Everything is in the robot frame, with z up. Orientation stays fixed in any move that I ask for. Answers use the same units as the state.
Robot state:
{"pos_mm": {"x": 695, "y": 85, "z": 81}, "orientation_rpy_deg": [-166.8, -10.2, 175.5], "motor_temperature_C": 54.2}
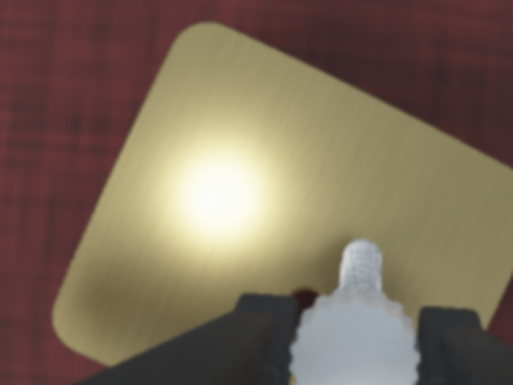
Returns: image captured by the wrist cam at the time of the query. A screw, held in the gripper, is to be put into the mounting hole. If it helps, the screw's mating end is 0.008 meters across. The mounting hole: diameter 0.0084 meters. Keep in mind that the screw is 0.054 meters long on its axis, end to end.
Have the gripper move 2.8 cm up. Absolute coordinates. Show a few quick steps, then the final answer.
Now at {"x": 695, "y": 85, "z": 81}
Move by {"x": 0, "y": 0, "z": 28}
x: 695 + 0 = 695
y: 85 + 0 = 85
z: 81 + 28 = 109
So: {"x": 695, "y": 85, "z": 109}

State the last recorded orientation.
[-166.8, -10.2, 175.5]
